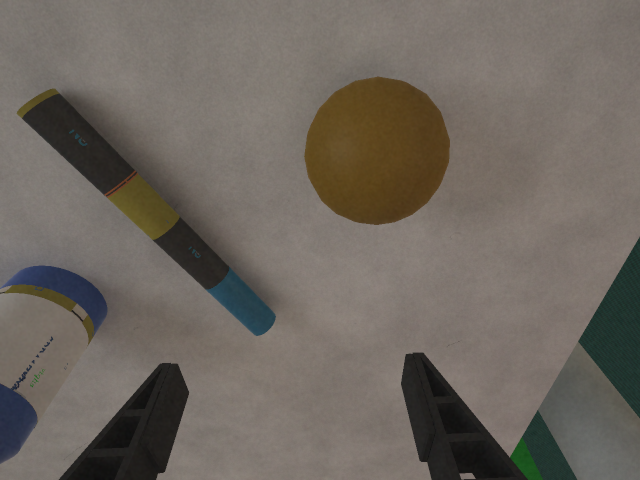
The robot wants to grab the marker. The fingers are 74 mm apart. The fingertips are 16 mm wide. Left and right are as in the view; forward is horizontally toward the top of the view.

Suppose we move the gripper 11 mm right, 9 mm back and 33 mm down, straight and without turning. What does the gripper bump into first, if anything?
Nothing

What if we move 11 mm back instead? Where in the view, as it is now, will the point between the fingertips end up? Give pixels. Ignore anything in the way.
(295, 393)

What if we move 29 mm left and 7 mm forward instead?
(205, 362)

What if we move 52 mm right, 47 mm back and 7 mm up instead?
(427, 459)

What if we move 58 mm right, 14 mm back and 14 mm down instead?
(442, 360)
